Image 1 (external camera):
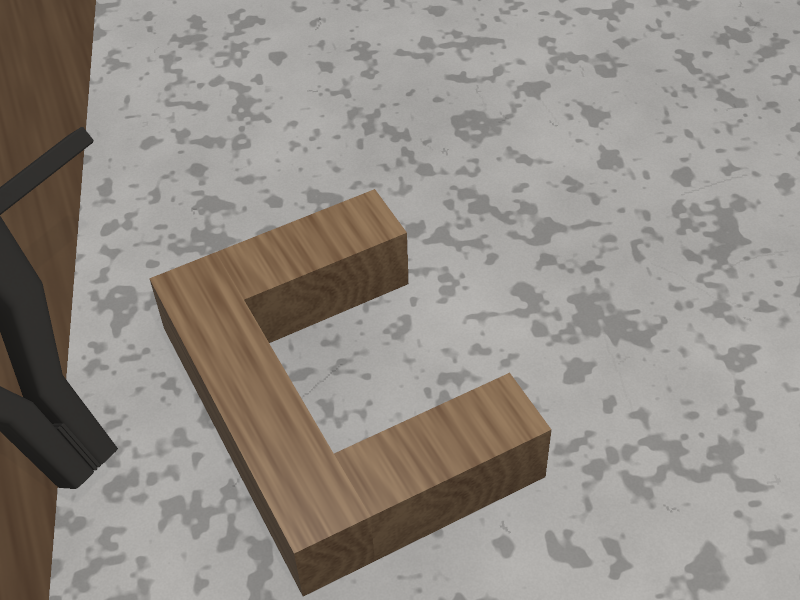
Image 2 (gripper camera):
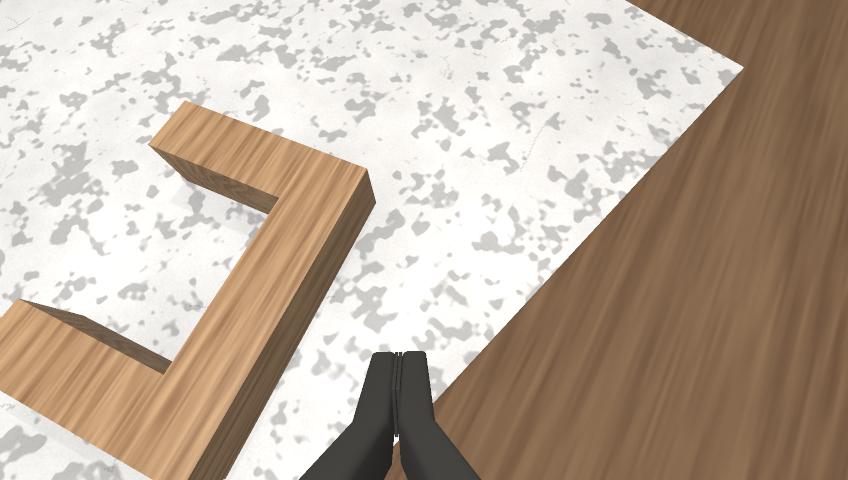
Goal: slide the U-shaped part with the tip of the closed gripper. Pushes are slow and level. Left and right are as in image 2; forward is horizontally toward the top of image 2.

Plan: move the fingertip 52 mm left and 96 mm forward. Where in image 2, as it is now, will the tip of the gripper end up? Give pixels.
(284, 139)

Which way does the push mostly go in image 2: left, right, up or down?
up

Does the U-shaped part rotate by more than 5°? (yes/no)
yes
